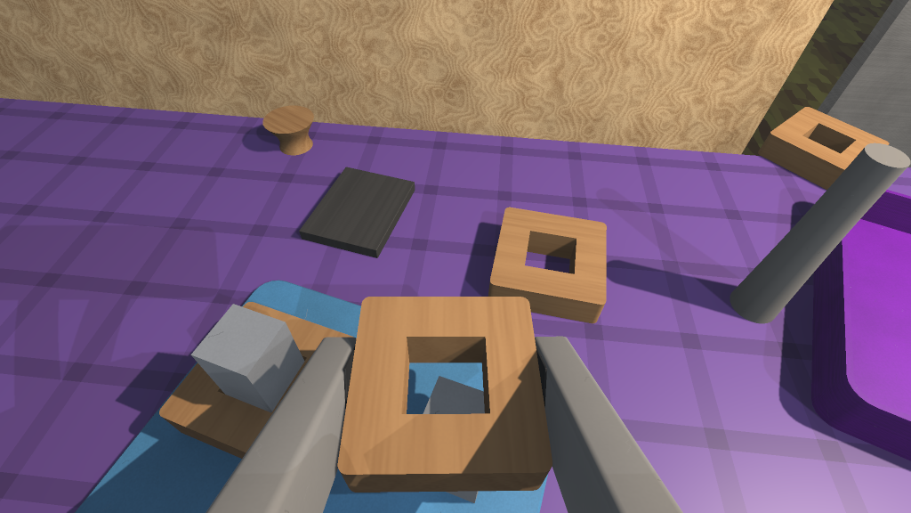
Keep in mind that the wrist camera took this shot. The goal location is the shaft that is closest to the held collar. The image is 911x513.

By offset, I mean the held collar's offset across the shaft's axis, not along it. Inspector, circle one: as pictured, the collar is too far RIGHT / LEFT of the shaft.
Left
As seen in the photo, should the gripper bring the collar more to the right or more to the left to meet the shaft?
It should bring it more to the right.
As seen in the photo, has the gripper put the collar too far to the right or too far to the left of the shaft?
It has put it too far to the left.
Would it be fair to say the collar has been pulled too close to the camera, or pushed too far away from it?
pushed
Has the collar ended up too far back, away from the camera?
Yes
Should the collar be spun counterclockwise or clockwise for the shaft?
Clockwise
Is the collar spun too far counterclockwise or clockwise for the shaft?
Counterclockwise
